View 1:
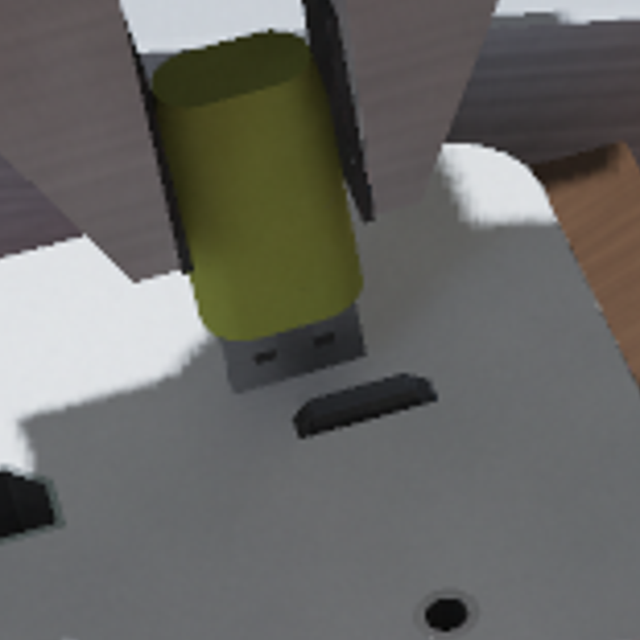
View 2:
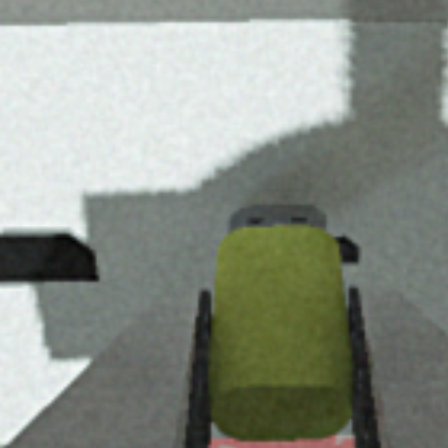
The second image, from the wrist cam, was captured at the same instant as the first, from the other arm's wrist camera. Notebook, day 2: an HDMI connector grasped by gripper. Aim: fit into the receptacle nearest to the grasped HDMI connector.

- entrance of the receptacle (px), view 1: (362, 403)
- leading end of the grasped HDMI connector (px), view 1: (295, 363)
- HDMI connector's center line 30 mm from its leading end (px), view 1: (247, 145)
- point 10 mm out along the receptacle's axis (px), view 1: (350, 333)
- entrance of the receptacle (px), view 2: (311, 250)
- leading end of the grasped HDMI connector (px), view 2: (277, 217)
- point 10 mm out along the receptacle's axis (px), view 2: (315, 290)
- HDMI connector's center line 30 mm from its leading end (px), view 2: (280, 354)
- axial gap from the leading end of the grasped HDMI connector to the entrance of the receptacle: 1.2 mm
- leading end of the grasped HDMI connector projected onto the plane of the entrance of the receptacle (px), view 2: (277, 212)
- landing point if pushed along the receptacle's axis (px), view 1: (297, 371)
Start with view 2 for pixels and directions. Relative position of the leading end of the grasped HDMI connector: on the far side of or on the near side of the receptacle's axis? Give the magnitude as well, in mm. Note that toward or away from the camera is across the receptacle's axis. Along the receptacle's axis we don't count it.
near side, 7.3 mm
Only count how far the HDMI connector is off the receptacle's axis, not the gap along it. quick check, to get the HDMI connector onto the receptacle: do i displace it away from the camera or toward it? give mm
away from the camera, 7.3 mm
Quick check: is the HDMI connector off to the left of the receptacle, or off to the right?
It's off to the left.
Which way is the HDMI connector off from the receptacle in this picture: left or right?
left
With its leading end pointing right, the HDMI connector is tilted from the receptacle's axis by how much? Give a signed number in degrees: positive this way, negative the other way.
1
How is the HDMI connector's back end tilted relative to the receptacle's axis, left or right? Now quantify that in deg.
left, 1 degree
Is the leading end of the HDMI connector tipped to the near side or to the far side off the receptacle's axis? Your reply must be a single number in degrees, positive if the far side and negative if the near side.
0
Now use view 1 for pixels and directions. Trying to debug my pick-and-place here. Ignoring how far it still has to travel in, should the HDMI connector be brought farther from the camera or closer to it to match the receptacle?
Closer
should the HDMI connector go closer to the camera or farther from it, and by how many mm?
closer to the camera, 6.3 mm
